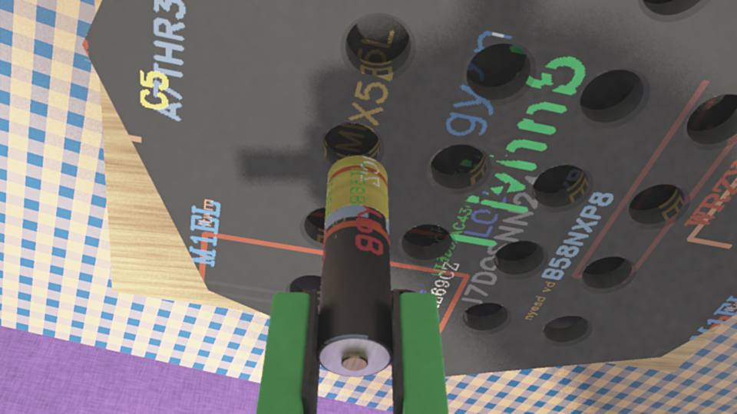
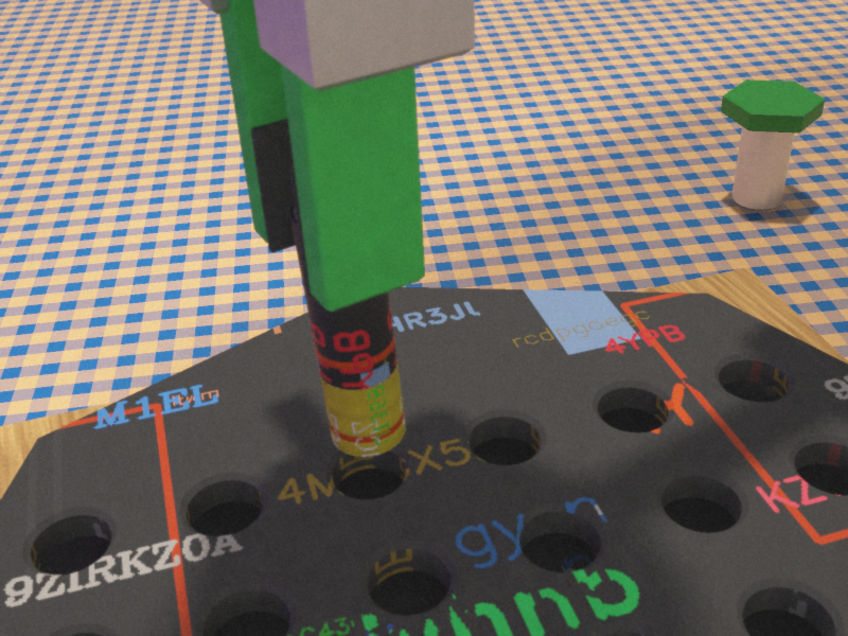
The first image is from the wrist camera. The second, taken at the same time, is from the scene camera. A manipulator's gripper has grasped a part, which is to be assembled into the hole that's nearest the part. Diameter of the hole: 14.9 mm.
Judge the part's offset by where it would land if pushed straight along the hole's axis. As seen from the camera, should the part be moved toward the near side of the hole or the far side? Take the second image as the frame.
far
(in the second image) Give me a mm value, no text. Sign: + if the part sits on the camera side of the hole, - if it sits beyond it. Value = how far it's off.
2
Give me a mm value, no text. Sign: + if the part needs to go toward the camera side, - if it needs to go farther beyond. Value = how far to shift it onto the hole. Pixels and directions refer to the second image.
-2
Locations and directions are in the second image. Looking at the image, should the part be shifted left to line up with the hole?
Yes
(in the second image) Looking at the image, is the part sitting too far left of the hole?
No
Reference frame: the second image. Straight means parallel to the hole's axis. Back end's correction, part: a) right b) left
a
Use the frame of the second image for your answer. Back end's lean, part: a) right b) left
b
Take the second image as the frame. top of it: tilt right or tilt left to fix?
right
